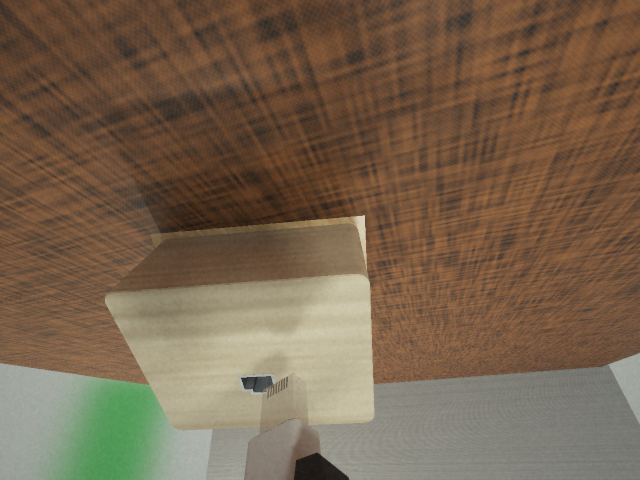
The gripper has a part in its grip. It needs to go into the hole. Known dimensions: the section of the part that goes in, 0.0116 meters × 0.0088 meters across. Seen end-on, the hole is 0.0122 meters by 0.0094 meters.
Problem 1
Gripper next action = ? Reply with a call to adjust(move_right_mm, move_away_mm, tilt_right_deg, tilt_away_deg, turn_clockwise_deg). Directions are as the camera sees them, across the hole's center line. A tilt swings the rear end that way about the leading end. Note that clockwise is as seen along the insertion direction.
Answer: adjust(-9.4, 26.4, -6, 0, 29)

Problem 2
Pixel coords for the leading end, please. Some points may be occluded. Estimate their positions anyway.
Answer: (284, 385)

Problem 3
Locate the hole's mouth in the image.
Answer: (257, 382)

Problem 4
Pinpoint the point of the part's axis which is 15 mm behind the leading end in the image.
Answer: (283, 437)

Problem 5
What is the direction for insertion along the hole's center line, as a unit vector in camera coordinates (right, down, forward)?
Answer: [0.02, -0.46, 0.89]

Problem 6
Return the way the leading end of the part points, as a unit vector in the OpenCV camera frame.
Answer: [-0.09, -0.47, 0.88]

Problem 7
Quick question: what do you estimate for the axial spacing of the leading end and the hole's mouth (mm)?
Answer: 19

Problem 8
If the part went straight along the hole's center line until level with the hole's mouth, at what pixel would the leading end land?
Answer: (291, 339)

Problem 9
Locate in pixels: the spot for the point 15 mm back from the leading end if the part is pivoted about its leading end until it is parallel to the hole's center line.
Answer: (277, 436)
